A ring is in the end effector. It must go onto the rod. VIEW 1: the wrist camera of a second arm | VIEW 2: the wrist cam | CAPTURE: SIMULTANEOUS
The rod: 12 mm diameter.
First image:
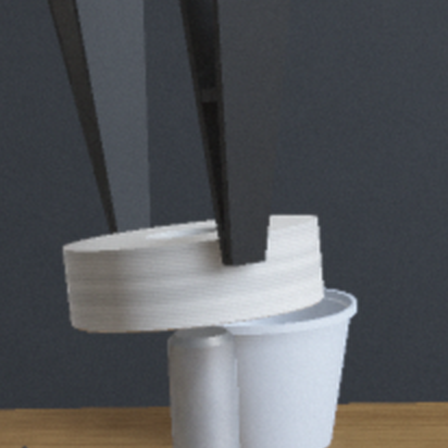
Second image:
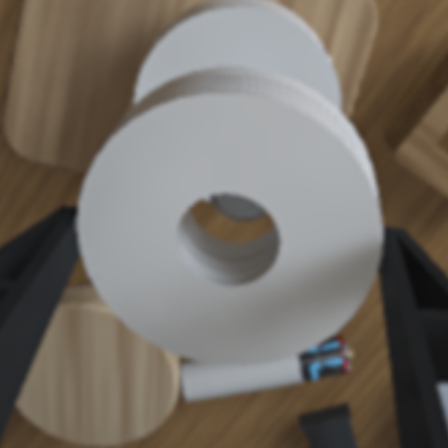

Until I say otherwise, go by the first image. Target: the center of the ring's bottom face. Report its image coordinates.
[196, 310]
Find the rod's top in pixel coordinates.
[201, 332]
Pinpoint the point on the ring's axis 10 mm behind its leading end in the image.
[190, 253]
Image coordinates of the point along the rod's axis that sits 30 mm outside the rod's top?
[193, 159]
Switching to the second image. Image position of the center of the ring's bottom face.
[235, 201]
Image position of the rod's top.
[244, 192]
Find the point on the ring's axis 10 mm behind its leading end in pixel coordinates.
[230, 229]
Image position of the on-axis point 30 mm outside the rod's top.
[253, 285]
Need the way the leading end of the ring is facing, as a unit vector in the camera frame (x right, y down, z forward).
[0.00, -0.32, 0.95]
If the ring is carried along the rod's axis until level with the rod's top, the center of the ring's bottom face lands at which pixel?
[234, 191]
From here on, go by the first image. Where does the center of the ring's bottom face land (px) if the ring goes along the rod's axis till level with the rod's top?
[197, 330]
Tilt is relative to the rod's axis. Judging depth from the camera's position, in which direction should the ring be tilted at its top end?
Toward the camera's position
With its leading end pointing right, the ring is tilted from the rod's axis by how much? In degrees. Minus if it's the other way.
2.9
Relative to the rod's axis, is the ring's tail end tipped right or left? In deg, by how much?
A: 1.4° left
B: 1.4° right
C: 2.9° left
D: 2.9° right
C
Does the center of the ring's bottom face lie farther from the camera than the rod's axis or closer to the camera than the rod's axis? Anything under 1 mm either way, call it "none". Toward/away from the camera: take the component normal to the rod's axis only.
Farther
